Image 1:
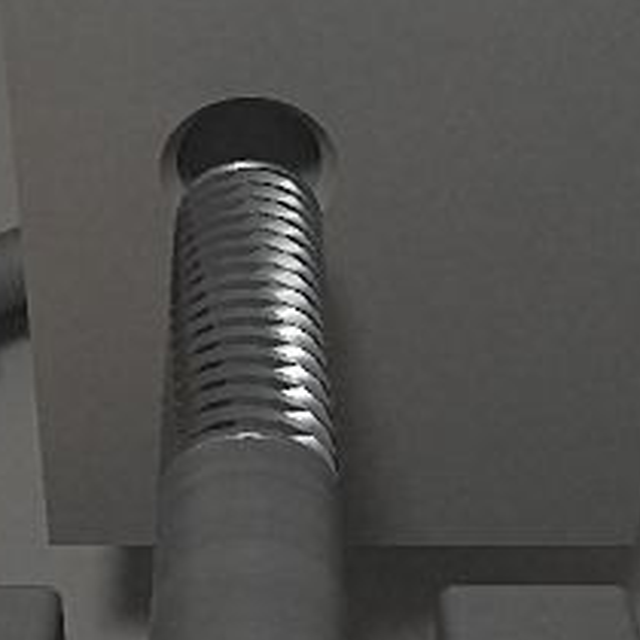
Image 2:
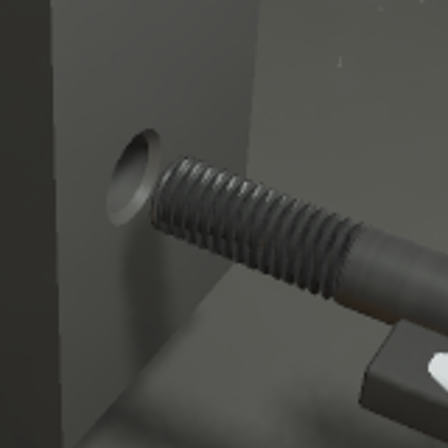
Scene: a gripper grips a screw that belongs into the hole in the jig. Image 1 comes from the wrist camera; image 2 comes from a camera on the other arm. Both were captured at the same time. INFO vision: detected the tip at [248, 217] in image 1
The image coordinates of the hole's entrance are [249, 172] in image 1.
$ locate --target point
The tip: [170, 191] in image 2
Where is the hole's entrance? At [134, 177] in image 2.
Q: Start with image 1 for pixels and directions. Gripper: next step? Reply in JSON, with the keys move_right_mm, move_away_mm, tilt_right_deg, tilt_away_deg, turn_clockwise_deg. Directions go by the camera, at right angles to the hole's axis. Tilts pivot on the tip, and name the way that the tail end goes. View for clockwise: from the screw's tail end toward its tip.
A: {"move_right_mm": 0.1, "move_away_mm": 0.0, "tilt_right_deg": 0, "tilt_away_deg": 0, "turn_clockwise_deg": 0}
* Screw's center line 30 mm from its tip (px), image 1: [249, 507]
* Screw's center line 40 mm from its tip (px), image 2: [427, 293]
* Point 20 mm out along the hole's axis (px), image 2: [256, 225]
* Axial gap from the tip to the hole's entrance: 6.1 mm
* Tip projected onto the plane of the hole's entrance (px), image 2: [134, 177]
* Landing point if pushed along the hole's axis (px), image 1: [248, 172]
